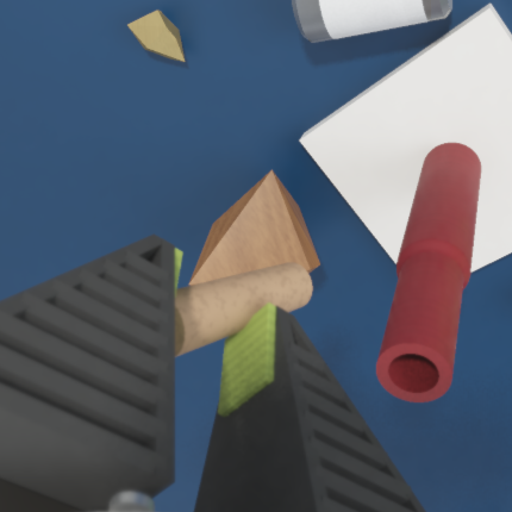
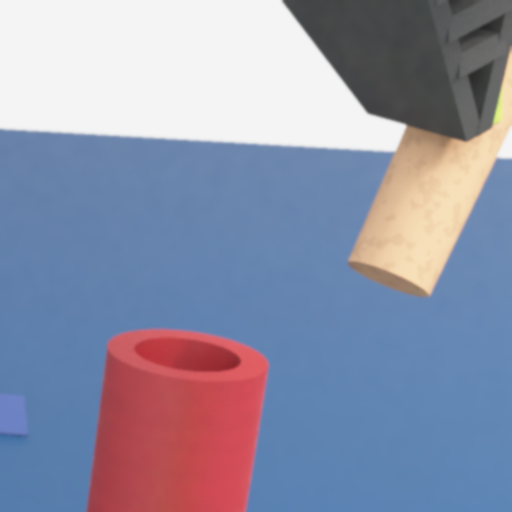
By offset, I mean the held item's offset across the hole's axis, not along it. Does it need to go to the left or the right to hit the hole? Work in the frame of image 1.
right
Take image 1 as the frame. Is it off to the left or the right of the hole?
left
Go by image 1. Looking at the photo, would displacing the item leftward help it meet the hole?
No
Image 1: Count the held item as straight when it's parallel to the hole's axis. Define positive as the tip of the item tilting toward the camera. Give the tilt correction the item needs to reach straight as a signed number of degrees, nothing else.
13.0
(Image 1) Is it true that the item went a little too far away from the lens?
No
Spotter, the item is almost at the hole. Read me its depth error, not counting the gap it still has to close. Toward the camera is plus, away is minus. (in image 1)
+16.8 mm
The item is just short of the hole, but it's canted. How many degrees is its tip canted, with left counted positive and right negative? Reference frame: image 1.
-25.1°
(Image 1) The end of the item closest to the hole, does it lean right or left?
It leans right.
